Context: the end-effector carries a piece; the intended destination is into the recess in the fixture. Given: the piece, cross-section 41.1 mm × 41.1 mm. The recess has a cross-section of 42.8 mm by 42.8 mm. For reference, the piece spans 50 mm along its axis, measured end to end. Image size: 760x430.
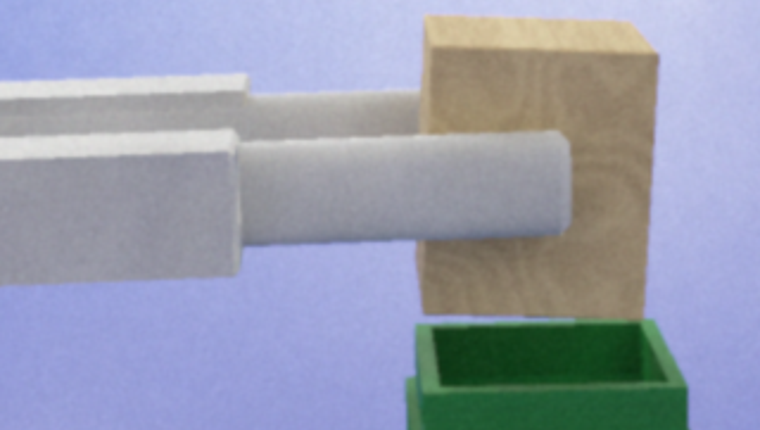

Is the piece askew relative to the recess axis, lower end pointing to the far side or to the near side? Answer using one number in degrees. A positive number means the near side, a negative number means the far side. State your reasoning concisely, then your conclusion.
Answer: If it were straight, the piece would be seen about 76° from end-on
It's seen about 76° from end-on
Its rear end leans 76 - 76 = 0°
Answer: 0
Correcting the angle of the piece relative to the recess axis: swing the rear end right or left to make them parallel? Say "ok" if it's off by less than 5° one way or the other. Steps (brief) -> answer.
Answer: Lower end at (524, 290)
30 mm back along its center line: (531, 136)
If it were straight, that would be at (524, 136)
The difference has a component of 7.4 px right
At about 5.29 px/mm, that's 7.4 / 5.29 = 1.4 mm
Its rear end leans asin(1.4 / 30) = 3° that way, so its lower end points left
Answer: ok
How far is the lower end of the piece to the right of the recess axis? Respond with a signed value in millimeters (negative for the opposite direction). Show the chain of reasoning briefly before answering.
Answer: Lower end at (524, 290), recess at (544, 353)
Gap along the axis ≈ 13.2 mm
Pushed straight in, it lands at (524, 356)
Its miss has a component of 20.0 px left
Scale that way ≈ 5.16 px/mm
Offset = 20.0 / 5.16 = 3.9 mm
Answer: -3.9
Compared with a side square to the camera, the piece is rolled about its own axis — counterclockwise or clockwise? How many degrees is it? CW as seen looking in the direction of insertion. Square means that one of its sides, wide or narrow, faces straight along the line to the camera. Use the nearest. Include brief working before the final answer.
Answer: Across its lower end, its midline runs from (420, 287) to (628, 292)
Square to the camera, that would run from (420, 285) to (629, 295)
So it's rolled about 5° counterclockwise
Answer: 5° counterclockwise
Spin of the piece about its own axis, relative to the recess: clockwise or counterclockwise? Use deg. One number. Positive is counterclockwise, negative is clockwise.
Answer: 0
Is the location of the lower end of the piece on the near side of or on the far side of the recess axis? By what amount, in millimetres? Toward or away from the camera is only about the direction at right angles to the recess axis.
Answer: 2.1 mm to the near side
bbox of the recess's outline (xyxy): [430, 322, 669, 387]
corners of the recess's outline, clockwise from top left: (430, 326), (640, 322), (669, 382), (439, 387)
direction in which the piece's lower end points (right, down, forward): [-0.04, 0.97, 0.25]
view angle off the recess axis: 74°
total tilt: 3°
